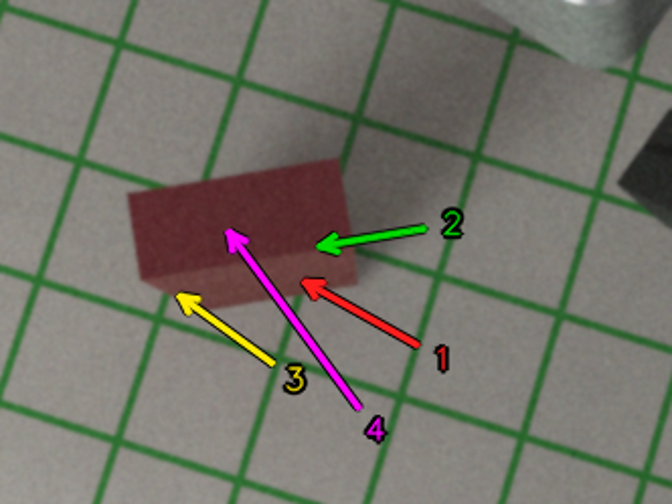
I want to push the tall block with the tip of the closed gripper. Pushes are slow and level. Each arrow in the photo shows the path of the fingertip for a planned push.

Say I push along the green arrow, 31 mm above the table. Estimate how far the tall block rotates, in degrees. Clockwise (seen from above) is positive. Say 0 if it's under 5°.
0
